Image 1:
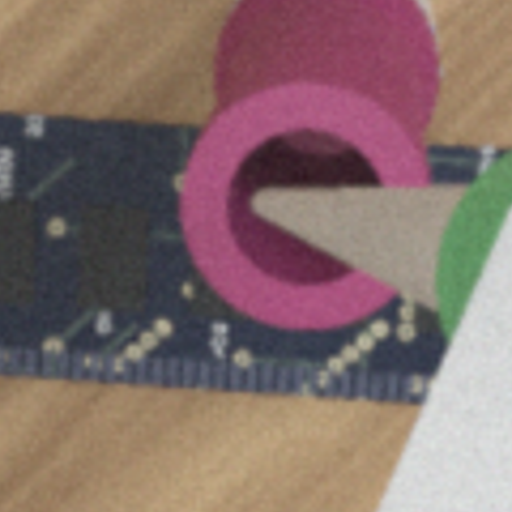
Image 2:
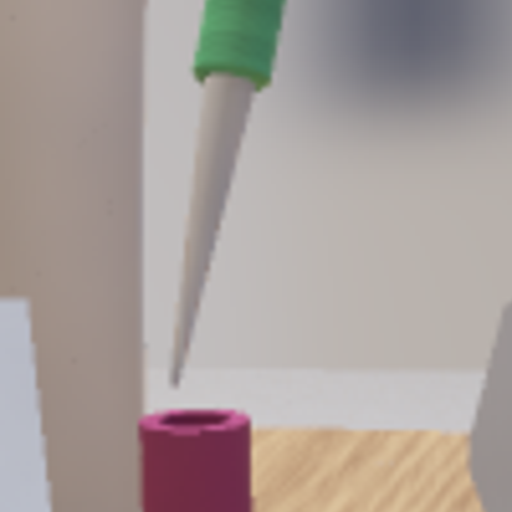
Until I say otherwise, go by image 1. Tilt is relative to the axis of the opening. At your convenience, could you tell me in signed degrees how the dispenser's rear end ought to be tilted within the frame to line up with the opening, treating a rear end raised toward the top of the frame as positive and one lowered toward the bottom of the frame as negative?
-7.6°

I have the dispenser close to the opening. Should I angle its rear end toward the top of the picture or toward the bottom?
Bottom

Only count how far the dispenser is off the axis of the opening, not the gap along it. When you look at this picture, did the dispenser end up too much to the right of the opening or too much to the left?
left

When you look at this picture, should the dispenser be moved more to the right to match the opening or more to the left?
right

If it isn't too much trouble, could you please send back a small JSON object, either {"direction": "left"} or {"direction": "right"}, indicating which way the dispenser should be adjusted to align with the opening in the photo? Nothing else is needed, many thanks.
{"direction": "right"}

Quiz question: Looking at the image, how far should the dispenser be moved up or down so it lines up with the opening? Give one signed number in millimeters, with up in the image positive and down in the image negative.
-1.7 mm

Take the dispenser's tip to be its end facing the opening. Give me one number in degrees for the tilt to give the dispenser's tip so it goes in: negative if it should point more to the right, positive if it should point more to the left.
-18.8°

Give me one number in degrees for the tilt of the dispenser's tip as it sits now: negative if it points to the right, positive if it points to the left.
+18.8°

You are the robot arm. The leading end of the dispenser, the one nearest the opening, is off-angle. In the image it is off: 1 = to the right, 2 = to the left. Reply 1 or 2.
2
